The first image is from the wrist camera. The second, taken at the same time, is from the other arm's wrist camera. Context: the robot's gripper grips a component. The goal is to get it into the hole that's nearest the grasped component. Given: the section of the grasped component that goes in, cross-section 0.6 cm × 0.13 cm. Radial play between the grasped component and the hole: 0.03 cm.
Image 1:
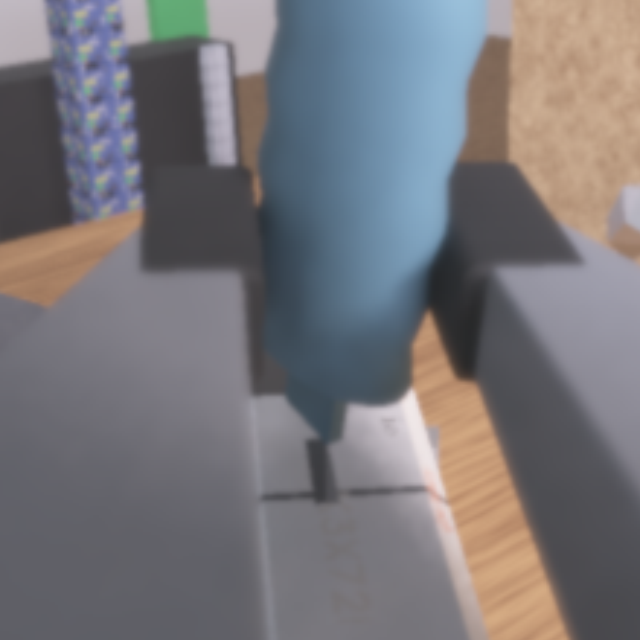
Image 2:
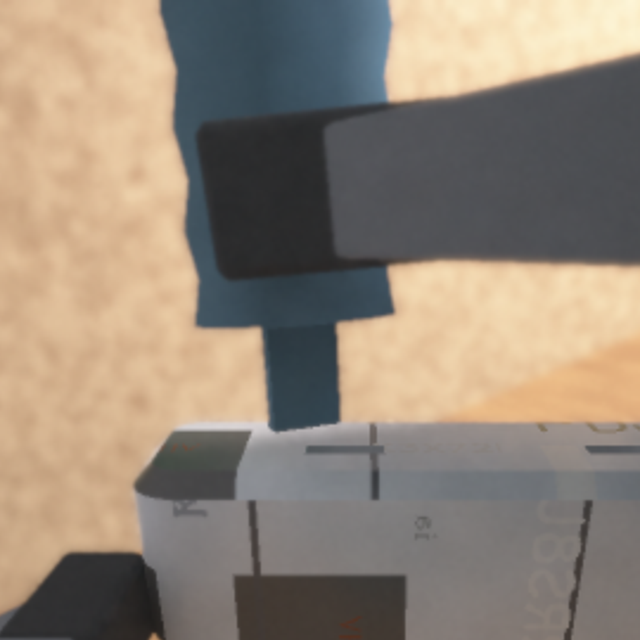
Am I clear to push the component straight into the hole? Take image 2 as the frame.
Not yet. Swing the component's back end 5° toward the viewer, pivoting on its tip. Roll it 28° clockwise, as seen from its back end. Move the component 3 mm to the right. Then slide it straight in.
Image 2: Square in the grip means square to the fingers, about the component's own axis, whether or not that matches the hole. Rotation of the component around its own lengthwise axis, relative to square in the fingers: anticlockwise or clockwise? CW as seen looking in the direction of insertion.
anticlockwise
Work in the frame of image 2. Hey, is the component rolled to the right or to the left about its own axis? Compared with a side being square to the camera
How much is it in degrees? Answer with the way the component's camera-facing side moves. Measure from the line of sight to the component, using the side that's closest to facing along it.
24° right
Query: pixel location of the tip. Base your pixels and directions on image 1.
(312, 419)
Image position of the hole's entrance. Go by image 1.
(321, 469)
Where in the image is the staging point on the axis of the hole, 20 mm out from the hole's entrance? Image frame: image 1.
(329, 259)
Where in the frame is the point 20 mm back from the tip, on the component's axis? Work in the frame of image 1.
(344, 201)
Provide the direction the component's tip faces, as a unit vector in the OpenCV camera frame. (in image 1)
[-0.07, 0.86, 0.50]
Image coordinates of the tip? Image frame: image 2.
(305, 426)
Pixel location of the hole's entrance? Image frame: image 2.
(345, 449)
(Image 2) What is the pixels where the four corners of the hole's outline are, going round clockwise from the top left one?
(306, 446), (384, 446), (384, 453), (305, 453)
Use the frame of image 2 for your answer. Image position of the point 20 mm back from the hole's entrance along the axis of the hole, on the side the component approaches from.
(342, 182)
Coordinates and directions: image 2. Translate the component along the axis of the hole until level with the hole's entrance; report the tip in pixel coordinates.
(306, 451)
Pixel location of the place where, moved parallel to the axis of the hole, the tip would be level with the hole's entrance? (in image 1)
(311, 439)
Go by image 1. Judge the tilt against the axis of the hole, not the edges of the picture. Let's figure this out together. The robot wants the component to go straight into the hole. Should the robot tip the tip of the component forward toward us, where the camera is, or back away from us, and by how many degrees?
Back away from us, 3 degrees.
